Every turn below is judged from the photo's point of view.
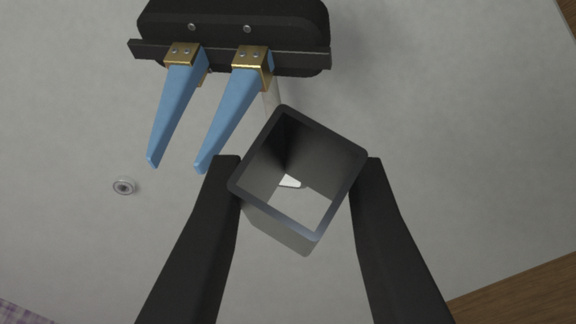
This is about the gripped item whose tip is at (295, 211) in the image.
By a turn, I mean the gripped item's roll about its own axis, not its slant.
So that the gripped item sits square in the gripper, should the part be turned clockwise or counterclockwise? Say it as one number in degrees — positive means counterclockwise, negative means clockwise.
30
